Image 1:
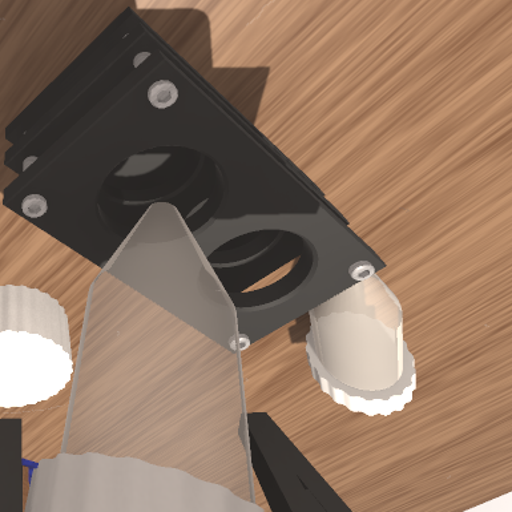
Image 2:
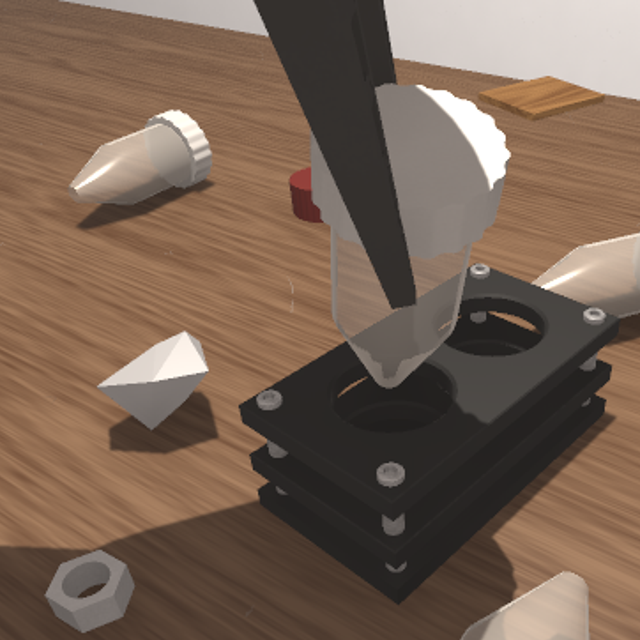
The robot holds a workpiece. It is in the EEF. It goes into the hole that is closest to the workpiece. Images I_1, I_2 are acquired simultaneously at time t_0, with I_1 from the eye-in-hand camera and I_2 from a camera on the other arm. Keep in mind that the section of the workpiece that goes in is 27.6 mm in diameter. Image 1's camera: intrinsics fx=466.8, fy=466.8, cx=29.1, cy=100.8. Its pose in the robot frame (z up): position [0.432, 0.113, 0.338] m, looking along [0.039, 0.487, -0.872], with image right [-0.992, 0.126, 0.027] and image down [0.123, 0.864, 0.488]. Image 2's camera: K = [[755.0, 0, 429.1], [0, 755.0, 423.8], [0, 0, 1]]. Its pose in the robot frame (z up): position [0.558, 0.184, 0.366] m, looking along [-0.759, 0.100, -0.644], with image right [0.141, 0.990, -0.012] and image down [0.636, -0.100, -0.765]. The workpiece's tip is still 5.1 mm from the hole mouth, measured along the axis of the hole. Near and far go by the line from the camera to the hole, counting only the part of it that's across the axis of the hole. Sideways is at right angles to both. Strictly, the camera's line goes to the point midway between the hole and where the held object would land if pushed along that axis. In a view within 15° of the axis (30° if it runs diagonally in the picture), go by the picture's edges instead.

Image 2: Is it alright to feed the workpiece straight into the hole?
No. Swing the workpiece's back end 5 deg left and 17 deg to the far side, pivoting on its tip. Then slide it straight in.
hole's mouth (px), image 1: [161, 200]
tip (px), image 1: [163, 212]
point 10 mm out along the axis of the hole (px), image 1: [173, 229]
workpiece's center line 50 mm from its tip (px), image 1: [153, 459]
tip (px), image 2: [388, 376]
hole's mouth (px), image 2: [392, 390]
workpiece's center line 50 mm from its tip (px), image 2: [403, 218]
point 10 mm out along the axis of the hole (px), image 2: [390, 357]
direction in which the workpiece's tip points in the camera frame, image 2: [-0.10, 0.55, 0.83]
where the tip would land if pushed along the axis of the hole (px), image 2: [389, 392]
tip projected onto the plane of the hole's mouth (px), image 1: [157, 197]

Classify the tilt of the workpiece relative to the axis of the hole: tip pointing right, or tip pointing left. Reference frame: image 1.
right

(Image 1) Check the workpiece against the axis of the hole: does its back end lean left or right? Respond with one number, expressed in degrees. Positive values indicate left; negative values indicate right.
18

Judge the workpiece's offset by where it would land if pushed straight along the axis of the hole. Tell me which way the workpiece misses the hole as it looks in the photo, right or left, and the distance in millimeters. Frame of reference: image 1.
Left, 1 millimeter

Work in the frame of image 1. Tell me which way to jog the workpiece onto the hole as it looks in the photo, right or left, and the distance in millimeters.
Right, 1 millimeter
